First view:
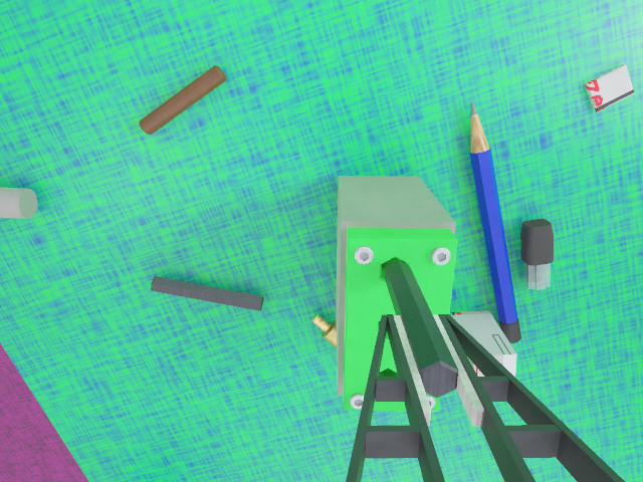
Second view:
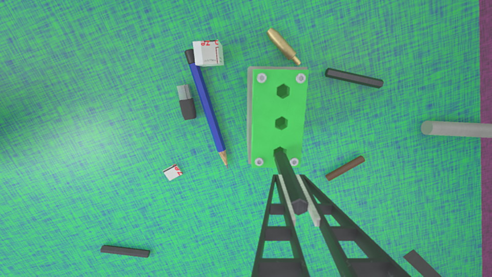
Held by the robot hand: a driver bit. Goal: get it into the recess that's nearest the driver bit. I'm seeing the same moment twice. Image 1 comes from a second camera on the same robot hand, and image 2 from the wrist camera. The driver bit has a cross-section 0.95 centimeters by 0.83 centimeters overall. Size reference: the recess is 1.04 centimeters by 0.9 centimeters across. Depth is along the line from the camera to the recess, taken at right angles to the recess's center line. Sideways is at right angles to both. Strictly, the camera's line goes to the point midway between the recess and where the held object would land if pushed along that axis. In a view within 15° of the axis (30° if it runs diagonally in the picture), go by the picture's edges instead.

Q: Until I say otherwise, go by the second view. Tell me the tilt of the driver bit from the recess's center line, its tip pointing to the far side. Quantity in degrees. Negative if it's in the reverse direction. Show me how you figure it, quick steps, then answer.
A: Tip at (279, 156)
50 mm back along its center line: (294, 194)
If it were straight, that would be at (295, 191)
The difference has a component of 1.5 px to the far side
At about 1.71 px/mm, that's 1.5 / 1.71 = 0.9 mm
Its rear end leans asin(0.9 / 50) = 1° that way, so its tip points to the near side
Answer: -1
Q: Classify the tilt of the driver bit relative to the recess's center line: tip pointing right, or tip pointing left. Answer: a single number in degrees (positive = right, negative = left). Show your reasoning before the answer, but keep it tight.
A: Tip at (279, 156)
50 mm back along its center line: (294, 194)
If it were straight, that would be at (295, 191)
The difference has a component of 2.5 px left
At about 1.95 px/mm, that's 2.5 / 1.95 = 1.3 mm
Its rear end leans asin(1.3 / 50) = 1° that way, so its tip points right
Answer: 1
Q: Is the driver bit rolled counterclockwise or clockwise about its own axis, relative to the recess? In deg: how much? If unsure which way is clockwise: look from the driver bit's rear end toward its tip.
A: counterclockwise, 1°
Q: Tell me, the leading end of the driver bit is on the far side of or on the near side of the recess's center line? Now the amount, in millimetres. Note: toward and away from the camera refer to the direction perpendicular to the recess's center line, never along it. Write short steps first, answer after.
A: The second view: tip at (279, 156), recess at (279, 153)
The first view: tip at (397, 272), recess at (394, 271)
Let g be the gap along the axis, d the offset away from the second view's camera, and s the offset to the right in the second view
s ≈ -0.9 mm
In the second view it looks 2.1 mm out along the axis: 0.38 g + 0.92 d + 0.01 s = 2.1
In the first view it looks 0.5 mm out along the axis: 0.42 g - 0.9 d + 0.11 s = 0.5
Solving: g = 3.4 mm, d = 0.9 mm
Answer: far side, 0.9 mm
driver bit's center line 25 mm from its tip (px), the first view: (409, 305)
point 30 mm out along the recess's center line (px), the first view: (407, 313)
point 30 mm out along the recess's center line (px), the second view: (287, 170)
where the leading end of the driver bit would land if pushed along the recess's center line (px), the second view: (279, 154)
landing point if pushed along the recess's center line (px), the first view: (395, 268)
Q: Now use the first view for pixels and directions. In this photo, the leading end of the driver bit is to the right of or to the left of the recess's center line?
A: right
